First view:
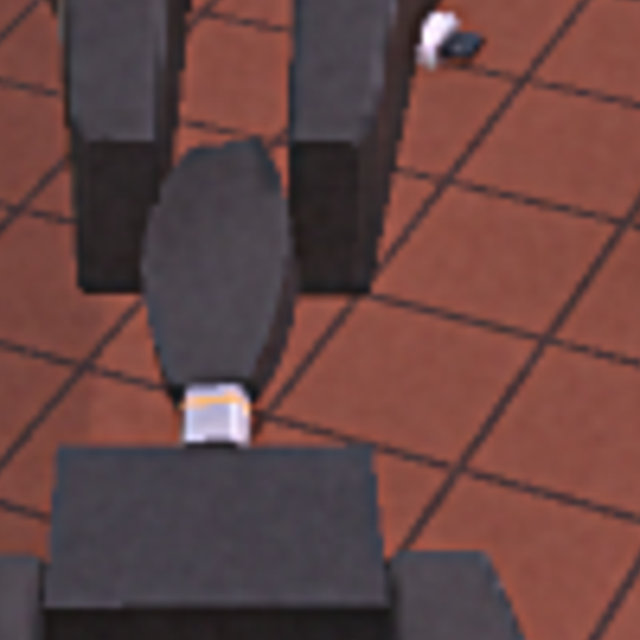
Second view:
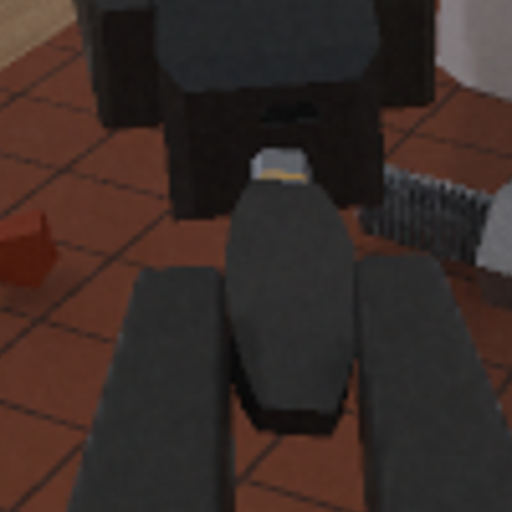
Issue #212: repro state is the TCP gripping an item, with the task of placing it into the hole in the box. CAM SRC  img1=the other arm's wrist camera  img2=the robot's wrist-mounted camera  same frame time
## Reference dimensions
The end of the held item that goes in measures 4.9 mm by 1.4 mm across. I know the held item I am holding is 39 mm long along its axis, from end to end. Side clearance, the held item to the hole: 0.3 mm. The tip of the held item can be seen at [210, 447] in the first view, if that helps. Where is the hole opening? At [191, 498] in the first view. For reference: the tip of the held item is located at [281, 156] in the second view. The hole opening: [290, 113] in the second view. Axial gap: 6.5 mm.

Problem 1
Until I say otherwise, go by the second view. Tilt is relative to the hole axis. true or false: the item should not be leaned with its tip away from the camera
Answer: true
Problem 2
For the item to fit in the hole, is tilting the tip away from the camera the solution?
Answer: No
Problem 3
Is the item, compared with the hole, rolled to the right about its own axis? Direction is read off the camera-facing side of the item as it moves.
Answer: Yes
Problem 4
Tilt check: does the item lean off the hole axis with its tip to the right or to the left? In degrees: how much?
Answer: 2° right
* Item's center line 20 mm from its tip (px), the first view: [219, 284]
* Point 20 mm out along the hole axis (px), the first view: [192, 350]
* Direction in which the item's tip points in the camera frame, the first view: [-0.04, 0.60, -0.80]
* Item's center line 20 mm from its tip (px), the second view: [288, 282]
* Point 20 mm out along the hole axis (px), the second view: [307, 250]
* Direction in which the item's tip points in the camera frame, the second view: [0.00, -0.53, 0.85]
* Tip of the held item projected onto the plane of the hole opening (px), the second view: [276, 114]
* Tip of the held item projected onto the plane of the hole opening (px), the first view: [210, 498]
